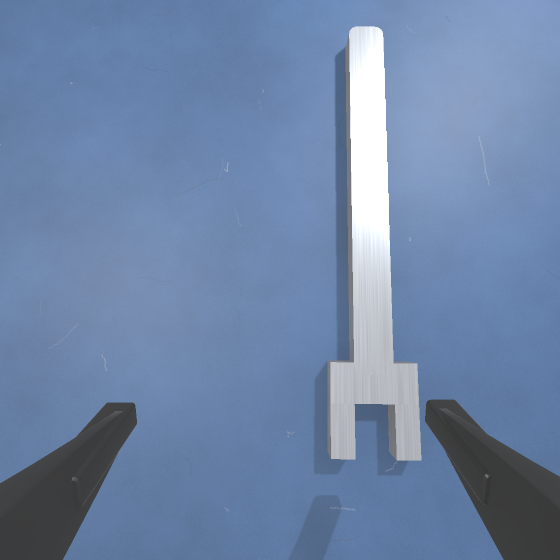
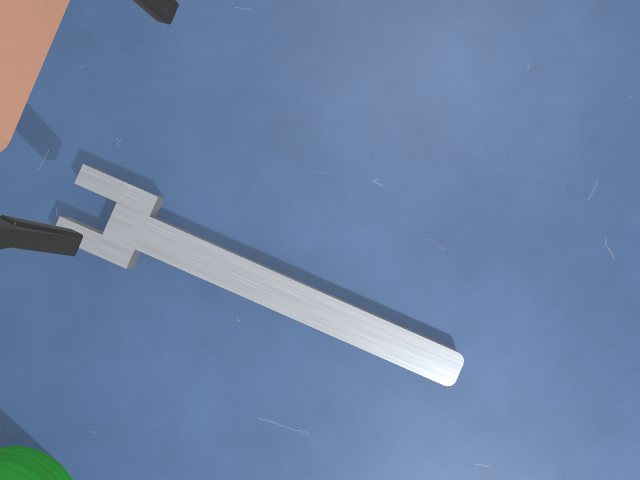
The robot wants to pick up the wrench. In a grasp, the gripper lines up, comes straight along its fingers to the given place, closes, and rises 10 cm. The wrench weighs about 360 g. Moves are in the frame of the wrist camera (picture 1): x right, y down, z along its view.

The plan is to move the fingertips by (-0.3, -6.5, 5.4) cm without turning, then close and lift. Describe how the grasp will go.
A finger hits the wrench on the way in.

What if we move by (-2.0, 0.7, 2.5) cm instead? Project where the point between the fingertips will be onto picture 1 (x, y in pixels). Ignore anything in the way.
(231, 404)

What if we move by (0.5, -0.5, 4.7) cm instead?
(291, 362)

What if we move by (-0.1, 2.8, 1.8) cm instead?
(278, 467)

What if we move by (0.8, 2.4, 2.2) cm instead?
(300, 452)
